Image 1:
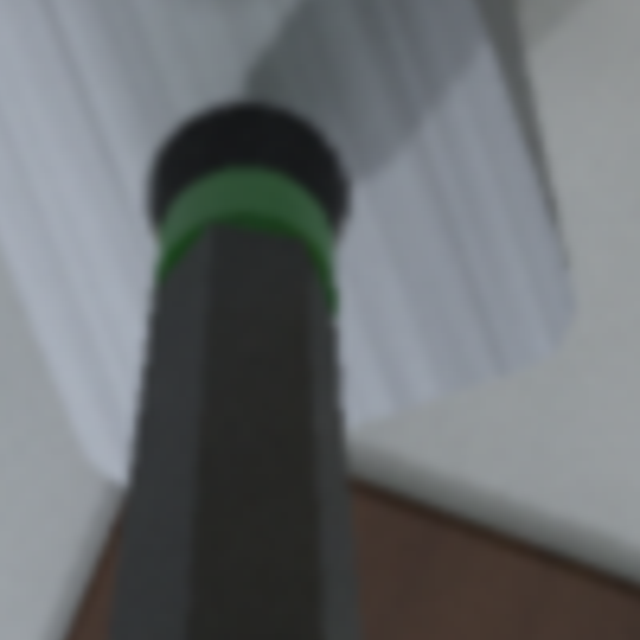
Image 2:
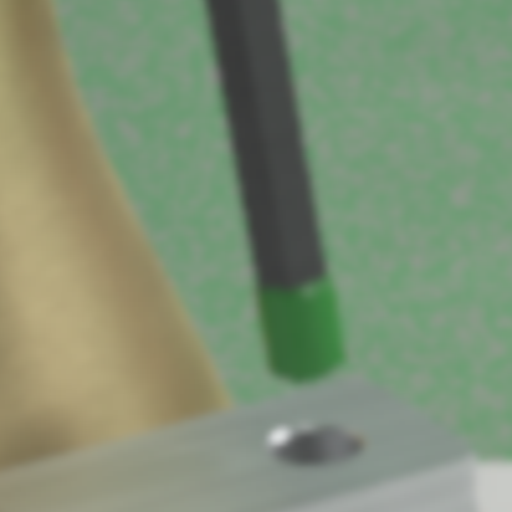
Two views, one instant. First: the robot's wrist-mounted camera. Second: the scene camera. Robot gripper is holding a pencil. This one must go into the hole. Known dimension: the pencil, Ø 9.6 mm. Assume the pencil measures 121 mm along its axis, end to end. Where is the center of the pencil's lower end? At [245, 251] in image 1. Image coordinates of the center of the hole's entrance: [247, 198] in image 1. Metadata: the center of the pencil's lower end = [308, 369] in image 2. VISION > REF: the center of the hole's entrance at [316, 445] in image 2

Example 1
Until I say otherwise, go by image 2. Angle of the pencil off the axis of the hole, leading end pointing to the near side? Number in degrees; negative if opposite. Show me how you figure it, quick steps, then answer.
If it were straight, the pencil would be seen about 67° from end-on
It's seen about 67° from end-on
Its rear end leans 67 - 67 = 0°
Final answer: 0
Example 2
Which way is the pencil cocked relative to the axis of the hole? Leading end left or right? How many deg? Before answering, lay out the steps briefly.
Leading end at [308, 369]
30 mm back along its center line: [266, 133]
If it were straight, that would be at [293, 130]
The difference has a component of 27.2 px left
At about 8.66 px/mm, that's 27.2 / 8.66 = 3.1 mm
Its rear end leans asin(3.1 / 30) = 6° that way, so its leading end points right
Final answer: 6° right
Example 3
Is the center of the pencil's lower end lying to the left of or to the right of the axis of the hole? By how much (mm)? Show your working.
Leading end at [308, 369], hole at [316, 445]
Gap along the axis ≈ 9.8 mm
Pushed straight in, it lands at [313, 445]
Its miss has a component of 2.9 px left
Scale that way ≈ 8.43 px/mm
Offset = 2.9 / 8.43 = 0.3 mm
Final answer: 0.3 mm left
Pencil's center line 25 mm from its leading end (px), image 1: [243, 378]
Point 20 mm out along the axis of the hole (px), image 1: [242, 325]
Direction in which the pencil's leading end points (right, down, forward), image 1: [0.00, -0.32, 0.95]
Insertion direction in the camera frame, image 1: [0.01, -0.42, 0.91]
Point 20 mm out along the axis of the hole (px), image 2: [306, 289]
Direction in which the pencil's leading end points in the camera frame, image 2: [0.14, 0.88, 0.46]
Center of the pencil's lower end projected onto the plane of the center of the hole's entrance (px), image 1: [248, 192]
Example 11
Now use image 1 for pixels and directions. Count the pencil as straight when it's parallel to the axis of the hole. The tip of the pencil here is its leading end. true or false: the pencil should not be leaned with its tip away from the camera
true
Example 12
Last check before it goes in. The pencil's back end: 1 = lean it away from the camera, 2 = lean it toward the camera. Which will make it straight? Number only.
1
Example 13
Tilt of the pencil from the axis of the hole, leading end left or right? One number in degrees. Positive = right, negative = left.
0
